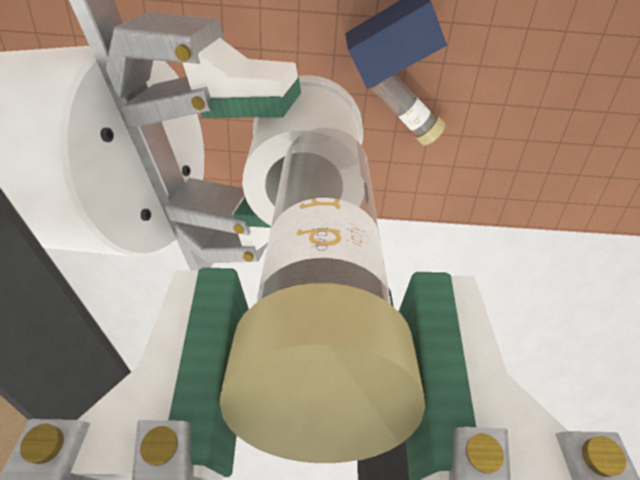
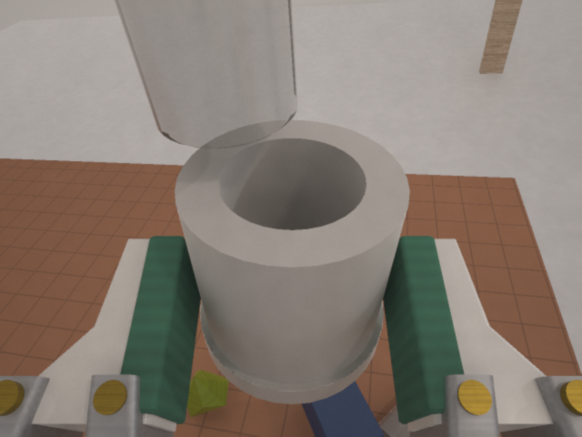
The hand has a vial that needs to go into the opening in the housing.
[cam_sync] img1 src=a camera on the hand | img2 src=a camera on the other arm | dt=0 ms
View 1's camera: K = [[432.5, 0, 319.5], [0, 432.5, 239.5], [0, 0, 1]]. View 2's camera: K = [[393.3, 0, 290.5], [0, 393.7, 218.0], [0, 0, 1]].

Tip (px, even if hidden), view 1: (325, 166)
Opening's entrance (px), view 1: (304, 187)
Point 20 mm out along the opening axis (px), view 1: (301, 226)
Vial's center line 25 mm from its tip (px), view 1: (325, 213)
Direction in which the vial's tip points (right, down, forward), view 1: [0.02, -0.59, 0.81]
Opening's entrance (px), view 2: (292, 177)
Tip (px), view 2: (228, 113)
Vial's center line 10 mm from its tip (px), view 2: (217, 54)
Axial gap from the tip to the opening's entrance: 7 mm
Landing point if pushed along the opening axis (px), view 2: (232, 150)
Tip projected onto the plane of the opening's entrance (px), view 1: (325, 154)
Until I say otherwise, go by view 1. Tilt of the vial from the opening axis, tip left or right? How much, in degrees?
0°
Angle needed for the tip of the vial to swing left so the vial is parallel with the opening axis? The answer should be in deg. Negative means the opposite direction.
0
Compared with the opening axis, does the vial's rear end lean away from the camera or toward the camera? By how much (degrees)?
Toward, 4°
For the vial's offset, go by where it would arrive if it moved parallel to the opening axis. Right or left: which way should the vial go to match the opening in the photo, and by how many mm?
Left, 6 mm
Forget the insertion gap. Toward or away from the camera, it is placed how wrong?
Too much toward the camera
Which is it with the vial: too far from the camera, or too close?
Too close to the camera, 12 mm.
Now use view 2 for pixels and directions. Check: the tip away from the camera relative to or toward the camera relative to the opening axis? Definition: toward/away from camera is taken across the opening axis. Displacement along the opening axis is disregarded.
Away
